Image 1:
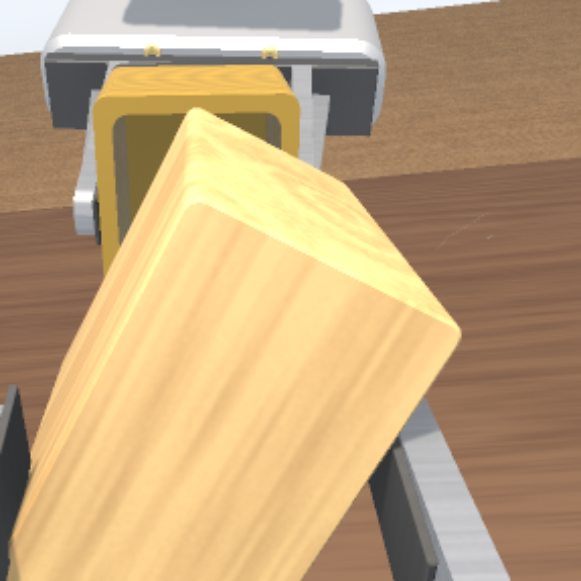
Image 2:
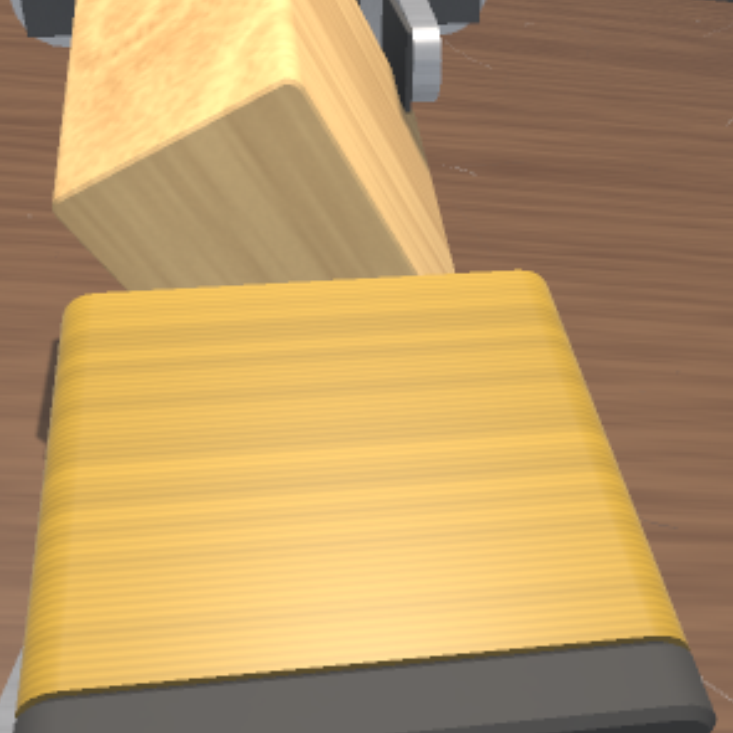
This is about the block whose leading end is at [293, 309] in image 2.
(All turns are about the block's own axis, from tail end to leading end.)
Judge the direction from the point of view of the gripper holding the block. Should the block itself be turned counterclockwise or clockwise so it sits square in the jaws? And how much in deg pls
Counterclockwise, 28 deg
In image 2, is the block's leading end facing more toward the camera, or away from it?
Toward
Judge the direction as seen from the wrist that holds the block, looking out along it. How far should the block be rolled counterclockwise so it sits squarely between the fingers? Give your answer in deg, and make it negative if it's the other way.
28
